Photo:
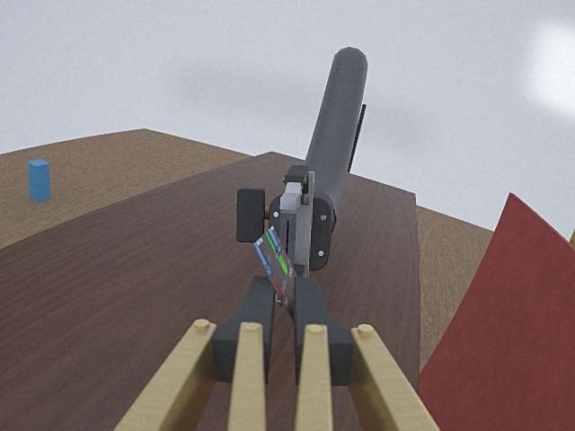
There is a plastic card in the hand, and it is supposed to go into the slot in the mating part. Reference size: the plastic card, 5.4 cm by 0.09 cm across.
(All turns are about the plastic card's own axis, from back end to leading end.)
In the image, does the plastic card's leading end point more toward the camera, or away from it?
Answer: Away
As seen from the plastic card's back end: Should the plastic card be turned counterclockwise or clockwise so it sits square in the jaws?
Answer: Clockwise
